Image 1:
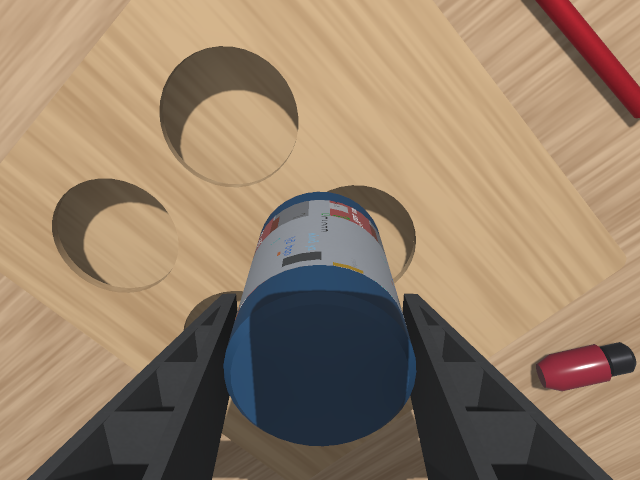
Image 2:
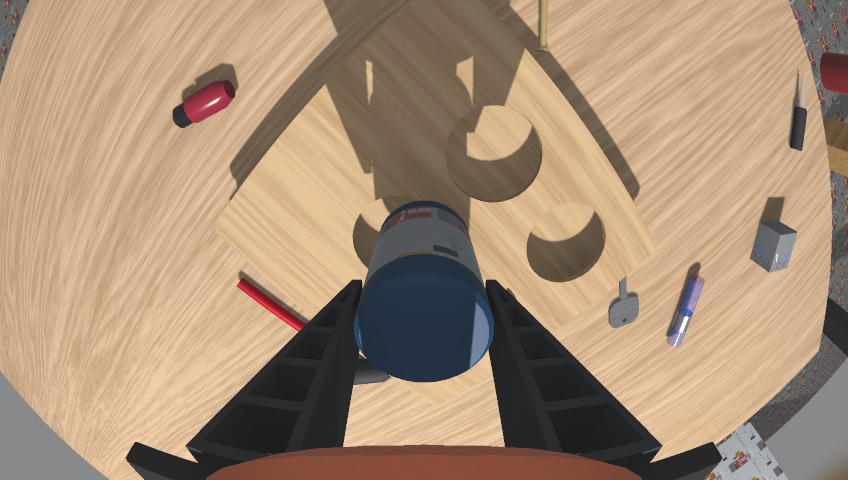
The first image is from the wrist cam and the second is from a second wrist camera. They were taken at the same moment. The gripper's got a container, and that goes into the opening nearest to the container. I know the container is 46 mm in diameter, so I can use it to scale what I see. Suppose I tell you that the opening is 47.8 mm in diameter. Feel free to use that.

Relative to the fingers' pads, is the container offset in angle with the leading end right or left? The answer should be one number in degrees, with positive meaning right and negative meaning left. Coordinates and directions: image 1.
0
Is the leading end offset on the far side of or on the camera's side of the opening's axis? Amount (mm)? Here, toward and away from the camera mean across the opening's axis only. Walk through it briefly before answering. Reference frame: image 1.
Image 1: leading end at (319, 247), opening at (353, 244)
Image 2: leading end at (424, 242), opening at (398, 240)
Let g be the gap along the axis, d the offset away from image 1's camera, and s the offset to the right in image 1
s ≈ -13.0 mm
In image 1 it looks -0.8 mm out along the axis: 0.42 g + 0.9 d + 0.08 s = -0.8
In image 2 it looks -0.8 mm out along the axis: 0.41 g - 0.88 d + 0.24 s = -0.8
Solving: g = 3.1 mm, d = -1.2 mm
Answer: camera's side, 1.2 mm
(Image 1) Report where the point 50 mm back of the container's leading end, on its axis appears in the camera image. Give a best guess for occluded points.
(319, 322)
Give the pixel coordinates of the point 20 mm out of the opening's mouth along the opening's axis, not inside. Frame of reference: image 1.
(357, 268)
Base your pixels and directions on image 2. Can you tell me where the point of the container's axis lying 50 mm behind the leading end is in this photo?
(424, 297)
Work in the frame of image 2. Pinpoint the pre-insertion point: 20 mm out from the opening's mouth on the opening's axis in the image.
(395, 257)
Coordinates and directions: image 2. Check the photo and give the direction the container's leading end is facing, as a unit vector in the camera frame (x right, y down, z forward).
[0.00, -0.41, 0.91]
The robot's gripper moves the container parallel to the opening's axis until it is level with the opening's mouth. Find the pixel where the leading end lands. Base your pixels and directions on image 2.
(424, 240)
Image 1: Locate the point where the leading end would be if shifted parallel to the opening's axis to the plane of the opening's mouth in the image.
(319, 244)
